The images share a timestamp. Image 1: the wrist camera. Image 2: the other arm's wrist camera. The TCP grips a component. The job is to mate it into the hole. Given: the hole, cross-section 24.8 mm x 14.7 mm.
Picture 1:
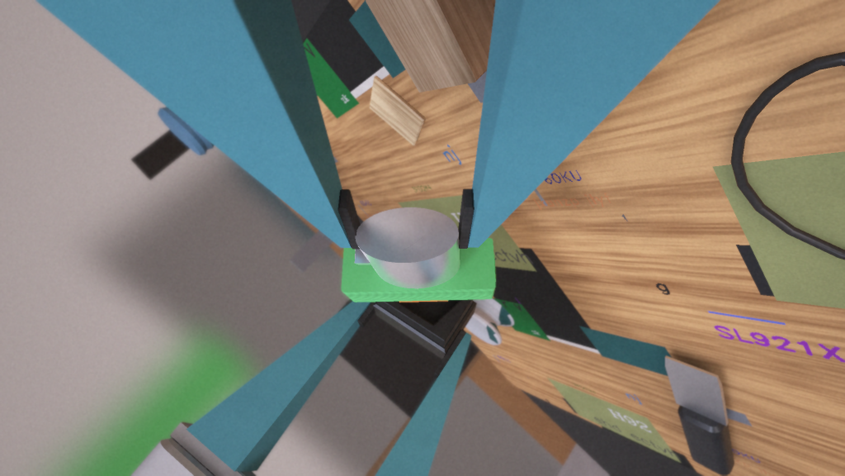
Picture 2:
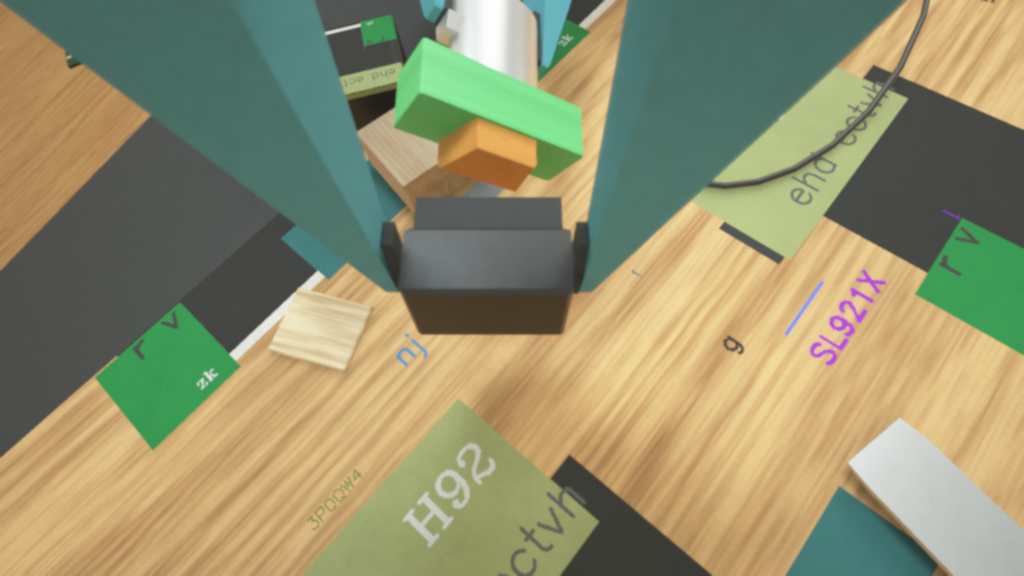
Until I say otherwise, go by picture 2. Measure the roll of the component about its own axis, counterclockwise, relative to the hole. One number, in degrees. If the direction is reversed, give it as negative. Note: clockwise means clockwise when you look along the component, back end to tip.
33
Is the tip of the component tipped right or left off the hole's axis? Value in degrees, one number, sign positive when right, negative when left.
0
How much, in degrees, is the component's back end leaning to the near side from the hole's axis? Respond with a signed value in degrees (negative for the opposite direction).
8
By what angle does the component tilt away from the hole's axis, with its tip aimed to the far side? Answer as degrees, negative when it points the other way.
8
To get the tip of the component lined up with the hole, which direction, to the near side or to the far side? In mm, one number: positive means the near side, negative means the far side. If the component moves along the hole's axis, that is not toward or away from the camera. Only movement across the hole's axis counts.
-0.5
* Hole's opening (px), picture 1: (424, 296)
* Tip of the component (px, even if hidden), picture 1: (423, 283)
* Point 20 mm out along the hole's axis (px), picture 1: (423, 276)
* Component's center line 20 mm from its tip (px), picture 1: (418, 267)
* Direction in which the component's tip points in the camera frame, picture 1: [0.09, 0.34, 0.94]
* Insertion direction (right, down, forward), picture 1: [0.01, 0.45, 0.89]
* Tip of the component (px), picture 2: (492, 169)
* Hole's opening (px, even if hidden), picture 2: (490, 222)
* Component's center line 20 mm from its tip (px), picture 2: (493, 100)
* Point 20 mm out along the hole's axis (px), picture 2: (492, 154)
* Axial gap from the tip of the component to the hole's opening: 14.8 mm
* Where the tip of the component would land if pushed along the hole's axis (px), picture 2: (491, 221)
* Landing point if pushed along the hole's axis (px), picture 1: (424, 297)
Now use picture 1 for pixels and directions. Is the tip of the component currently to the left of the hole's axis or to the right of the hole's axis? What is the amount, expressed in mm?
0.1 mm left
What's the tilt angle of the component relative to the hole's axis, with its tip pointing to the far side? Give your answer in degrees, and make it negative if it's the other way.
7
